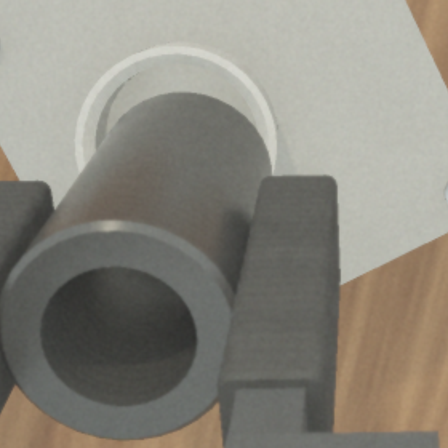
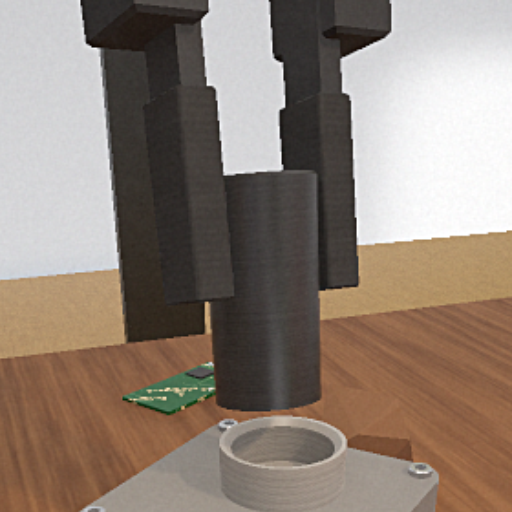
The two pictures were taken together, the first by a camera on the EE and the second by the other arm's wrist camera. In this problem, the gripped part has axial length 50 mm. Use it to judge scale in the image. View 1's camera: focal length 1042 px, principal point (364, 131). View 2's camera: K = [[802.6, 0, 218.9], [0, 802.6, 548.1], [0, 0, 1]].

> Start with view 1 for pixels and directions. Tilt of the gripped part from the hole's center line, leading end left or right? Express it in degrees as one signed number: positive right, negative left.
+2.8
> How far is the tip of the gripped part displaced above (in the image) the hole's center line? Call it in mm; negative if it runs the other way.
-2.7
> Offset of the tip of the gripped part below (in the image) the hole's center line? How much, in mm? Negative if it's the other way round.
+2.7
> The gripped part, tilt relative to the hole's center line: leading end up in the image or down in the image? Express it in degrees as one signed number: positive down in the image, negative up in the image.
-9.6
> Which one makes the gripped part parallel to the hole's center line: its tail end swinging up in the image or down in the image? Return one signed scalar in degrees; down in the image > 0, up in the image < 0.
-9.6
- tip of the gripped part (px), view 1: (186, 174)
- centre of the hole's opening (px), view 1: (176, 146)
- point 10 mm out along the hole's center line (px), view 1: (169, 156)
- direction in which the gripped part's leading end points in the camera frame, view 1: [-0.02, -0.30, 0.95]
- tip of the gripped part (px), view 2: (268, 399)
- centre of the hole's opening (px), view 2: (282, 440)
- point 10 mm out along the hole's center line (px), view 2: (283, 403)
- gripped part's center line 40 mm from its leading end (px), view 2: (260, 223)
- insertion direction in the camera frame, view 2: [0.03, 0.85, 0.53]
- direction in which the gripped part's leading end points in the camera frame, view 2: [0.07, 0.92, 0.38]
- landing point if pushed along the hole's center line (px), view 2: (268, 439)
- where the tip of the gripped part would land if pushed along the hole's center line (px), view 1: (192, 162)
